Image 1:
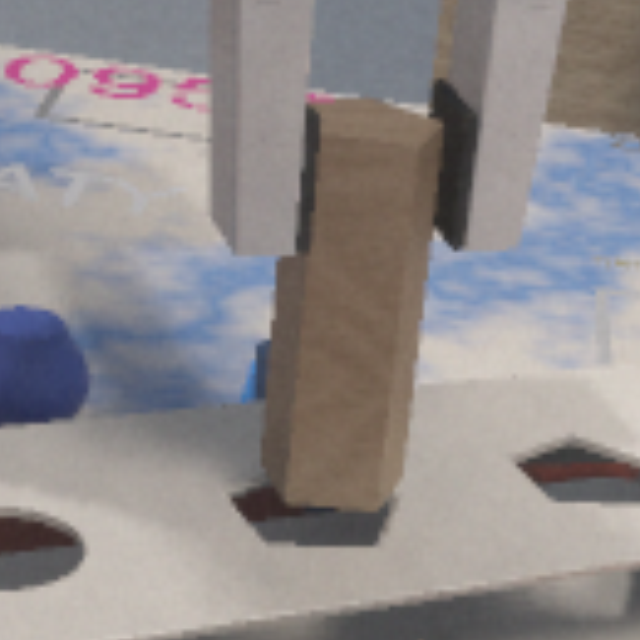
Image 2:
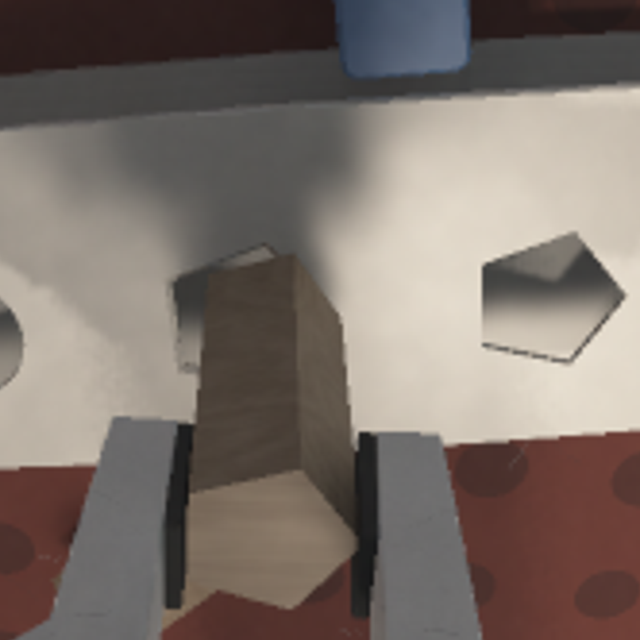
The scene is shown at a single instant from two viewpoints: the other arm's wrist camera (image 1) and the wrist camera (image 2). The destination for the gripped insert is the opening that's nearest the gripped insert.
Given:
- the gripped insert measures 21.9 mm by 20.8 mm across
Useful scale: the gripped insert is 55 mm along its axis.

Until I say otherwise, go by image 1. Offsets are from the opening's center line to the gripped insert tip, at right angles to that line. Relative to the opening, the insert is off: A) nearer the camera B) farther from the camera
B

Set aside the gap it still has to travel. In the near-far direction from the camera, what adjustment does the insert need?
Move it nearer the camera.

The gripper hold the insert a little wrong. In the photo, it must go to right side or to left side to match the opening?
Left side

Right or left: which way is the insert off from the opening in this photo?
It's off to the right.

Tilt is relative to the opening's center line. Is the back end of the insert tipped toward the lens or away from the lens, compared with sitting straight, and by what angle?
Away from the lens, 2°

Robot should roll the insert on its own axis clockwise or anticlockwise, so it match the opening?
anticlockwise

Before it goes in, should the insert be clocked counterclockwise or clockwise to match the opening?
counterclockwise

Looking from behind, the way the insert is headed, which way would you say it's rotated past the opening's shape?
Clockwise.
